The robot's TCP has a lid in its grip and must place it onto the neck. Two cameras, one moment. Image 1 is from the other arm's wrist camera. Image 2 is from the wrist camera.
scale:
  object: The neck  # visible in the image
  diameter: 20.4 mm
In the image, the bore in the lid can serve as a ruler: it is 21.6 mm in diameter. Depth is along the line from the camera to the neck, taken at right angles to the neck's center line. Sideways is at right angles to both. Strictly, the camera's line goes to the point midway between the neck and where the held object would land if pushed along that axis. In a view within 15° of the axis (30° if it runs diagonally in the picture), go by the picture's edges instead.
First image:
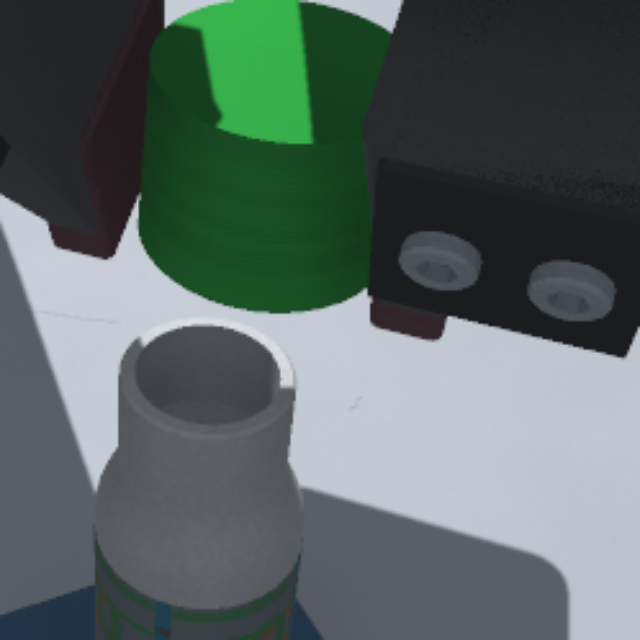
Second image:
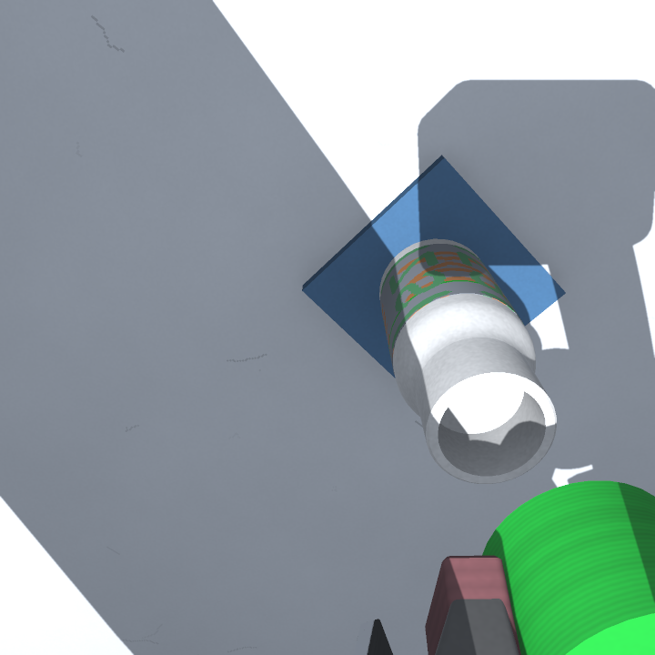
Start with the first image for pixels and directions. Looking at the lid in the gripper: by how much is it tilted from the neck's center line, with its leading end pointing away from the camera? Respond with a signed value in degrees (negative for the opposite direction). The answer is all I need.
1

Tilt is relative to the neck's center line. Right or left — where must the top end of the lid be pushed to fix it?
It must be pushed to the left.

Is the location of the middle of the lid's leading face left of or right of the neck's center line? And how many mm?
Right, 4.7 mm

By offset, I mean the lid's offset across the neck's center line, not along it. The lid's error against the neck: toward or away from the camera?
Toward

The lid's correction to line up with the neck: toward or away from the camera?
Away
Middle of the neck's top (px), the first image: (207, 372)
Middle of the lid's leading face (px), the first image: (261, 231)
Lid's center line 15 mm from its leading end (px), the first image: (279, 108)
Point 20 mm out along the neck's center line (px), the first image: (215, 235)
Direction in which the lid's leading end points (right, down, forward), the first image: [0.00, 0.78, 0.62]
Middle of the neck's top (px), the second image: (491, 431)
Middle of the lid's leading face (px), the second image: (578, 561)
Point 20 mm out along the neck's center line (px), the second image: (525, 515)
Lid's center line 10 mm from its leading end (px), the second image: (612, 625)
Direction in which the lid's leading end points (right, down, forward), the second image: [-0.05, -0.41, 0.91]
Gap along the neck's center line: 24.6 mm
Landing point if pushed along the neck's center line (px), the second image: (525, 450)
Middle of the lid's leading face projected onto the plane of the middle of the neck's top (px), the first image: (246, 405)
